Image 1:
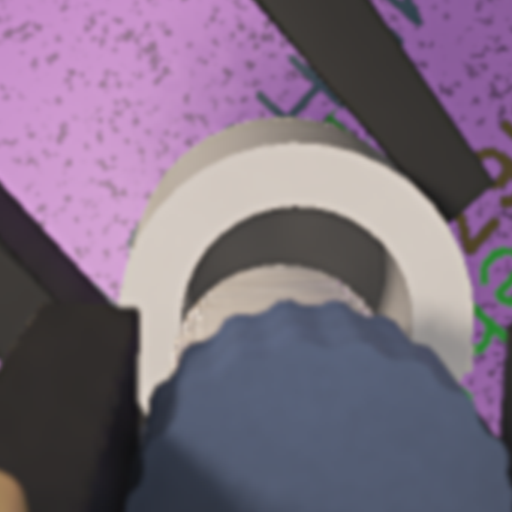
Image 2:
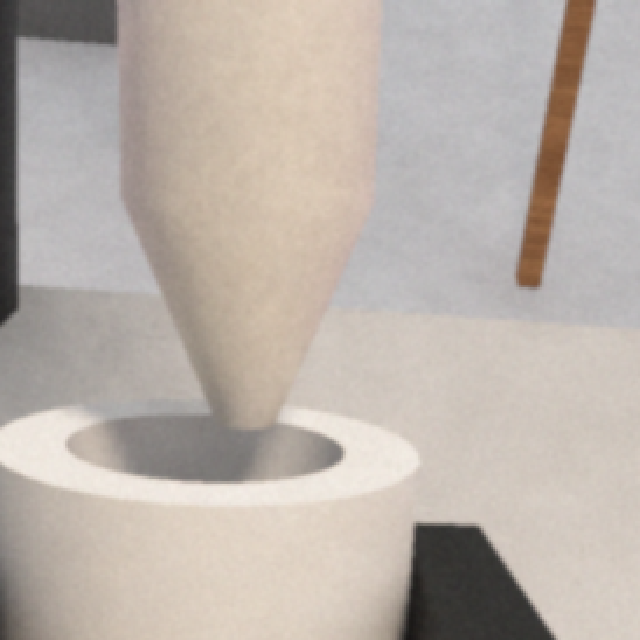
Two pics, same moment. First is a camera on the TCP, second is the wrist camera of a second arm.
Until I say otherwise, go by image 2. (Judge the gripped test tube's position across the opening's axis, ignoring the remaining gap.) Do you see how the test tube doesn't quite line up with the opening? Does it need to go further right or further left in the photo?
It needs to go further left.

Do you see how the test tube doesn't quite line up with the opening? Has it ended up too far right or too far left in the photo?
It's ended up too far right.
